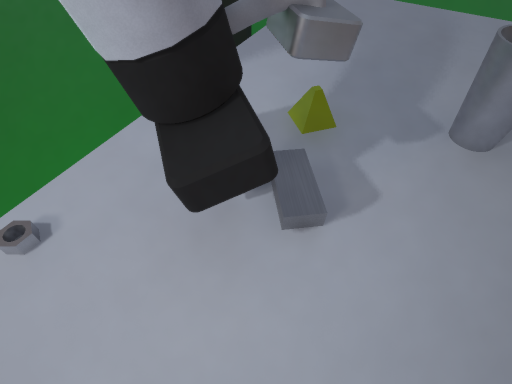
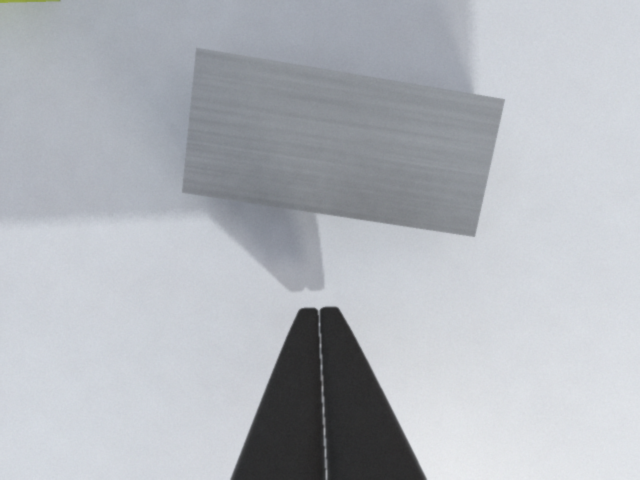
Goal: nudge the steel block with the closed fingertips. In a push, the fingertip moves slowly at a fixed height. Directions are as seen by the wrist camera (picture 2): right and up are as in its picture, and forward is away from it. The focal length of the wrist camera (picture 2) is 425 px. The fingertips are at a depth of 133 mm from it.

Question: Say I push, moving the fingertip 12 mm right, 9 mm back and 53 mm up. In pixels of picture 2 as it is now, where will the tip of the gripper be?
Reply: [361, 146]

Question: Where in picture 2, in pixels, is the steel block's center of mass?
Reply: [339, 147]

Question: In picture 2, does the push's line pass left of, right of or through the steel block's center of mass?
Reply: Right of it

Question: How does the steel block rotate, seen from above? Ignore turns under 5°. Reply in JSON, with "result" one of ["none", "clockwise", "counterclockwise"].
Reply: {"result": "counterclockwise"}

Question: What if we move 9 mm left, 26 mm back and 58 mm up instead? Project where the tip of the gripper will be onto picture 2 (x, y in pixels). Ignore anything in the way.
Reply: [285, 111]

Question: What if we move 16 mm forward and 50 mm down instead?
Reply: [319, 455]
